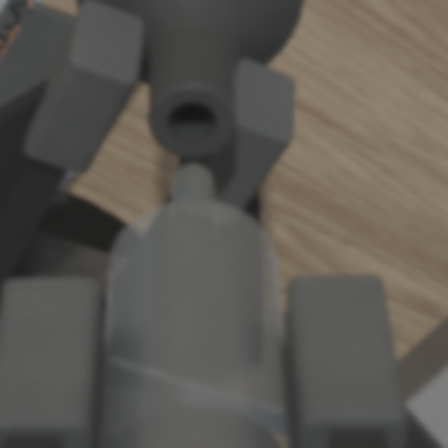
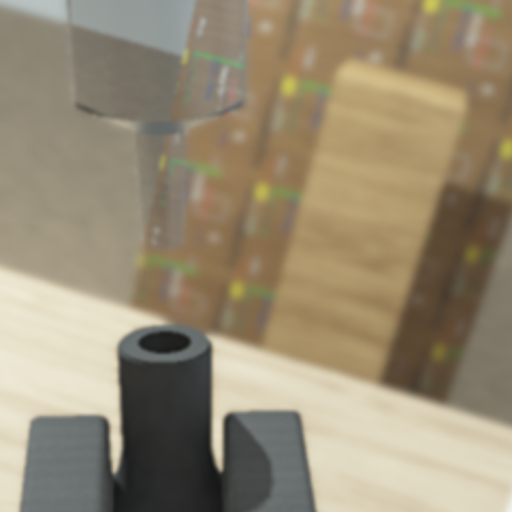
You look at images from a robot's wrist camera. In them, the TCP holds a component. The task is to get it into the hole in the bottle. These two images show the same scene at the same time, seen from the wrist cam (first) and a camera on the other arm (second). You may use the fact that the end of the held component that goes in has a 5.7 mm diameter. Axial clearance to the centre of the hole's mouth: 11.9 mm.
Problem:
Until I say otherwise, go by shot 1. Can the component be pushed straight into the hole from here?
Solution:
Yes. It's lined up and straight, so push it straight in.
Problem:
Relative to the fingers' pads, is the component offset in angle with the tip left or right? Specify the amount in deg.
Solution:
0°
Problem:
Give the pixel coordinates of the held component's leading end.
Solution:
[192, 180]
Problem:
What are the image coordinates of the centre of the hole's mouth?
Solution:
[192, 123]
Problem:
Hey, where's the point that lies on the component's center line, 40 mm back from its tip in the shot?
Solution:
[195, 432]
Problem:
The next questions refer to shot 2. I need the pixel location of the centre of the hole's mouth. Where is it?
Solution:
[164, 342]
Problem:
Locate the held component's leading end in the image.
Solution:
[162, 242]
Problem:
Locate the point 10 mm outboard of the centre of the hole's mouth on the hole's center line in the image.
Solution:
[162, 259]
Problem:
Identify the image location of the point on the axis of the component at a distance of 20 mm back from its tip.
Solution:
[158, 56]
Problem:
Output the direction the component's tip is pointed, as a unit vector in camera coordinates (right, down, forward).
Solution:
[-0.01, 0.90, 0.44]
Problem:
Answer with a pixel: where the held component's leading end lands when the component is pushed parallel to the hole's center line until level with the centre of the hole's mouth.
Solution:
[164, 342]
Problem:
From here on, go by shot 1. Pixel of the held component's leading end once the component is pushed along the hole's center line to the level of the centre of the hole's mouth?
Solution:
[192, 123]
